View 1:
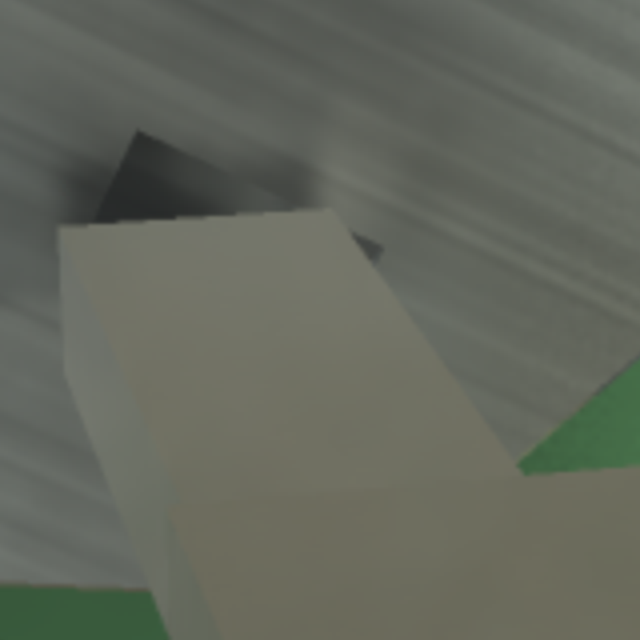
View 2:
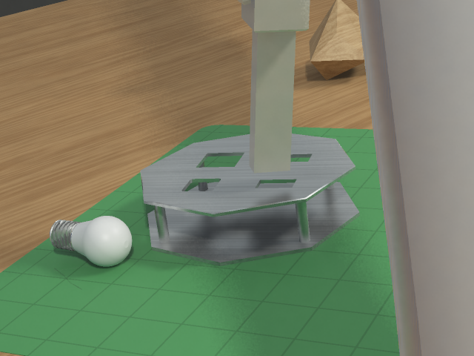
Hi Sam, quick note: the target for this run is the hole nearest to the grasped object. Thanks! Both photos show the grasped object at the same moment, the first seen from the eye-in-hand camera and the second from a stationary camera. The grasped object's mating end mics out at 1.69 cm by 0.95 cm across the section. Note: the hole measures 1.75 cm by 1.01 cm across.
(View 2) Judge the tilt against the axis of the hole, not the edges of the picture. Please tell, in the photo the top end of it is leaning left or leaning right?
right

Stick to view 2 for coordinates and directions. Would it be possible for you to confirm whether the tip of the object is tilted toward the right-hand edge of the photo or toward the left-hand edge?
It is tilted toward the left-hand edge.

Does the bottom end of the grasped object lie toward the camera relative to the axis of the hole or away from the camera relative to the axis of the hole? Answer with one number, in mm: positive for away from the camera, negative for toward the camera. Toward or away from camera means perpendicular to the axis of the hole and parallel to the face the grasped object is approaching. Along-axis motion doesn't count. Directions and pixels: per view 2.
-0.5

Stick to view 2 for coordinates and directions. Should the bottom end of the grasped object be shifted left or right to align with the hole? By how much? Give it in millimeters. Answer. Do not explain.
2.0 mm right

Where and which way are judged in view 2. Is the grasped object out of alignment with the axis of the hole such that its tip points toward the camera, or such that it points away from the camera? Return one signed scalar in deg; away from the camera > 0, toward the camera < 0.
2.1

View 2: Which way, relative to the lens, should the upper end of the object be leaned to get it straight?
Away from the lens

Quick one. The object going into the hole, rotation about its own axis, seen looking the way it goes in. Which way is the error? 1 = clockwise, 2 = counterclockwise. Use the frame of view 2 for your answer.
2

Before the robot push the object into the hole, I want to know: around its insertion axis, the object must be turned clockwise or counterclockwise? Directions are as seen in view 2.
Clockwise
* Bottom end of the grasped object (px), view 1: (198, 292)
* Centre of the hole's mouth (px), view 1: (227, 259)
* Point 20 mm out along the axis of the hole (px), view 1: (239, 336)
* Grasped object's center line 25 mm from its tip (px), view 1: (270, 424)
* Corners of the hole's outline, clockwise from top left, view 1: (136, 129), (385, 247), (315, 385), (69, 271)
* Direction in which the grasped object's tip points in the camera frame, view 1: [-0.21, -0.38, 0.90]
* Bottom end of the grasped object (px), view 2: (269, 167)
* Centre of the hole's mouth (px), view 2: (275, 183)
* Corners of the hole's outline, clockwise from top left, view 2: (260, 179), (296, 179), (292, 187), (254, 188)
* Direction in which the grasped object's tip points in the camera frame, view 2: [-0.02, 0.92, 0.39]
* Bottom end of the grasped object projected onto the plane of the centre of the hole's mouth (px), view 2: (271, 184)
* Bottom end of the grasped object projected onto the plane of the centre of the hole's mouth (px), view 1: (194, 262)

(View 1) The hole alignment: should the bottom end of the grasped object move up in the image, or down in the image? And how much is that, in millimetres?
0.1 mm up
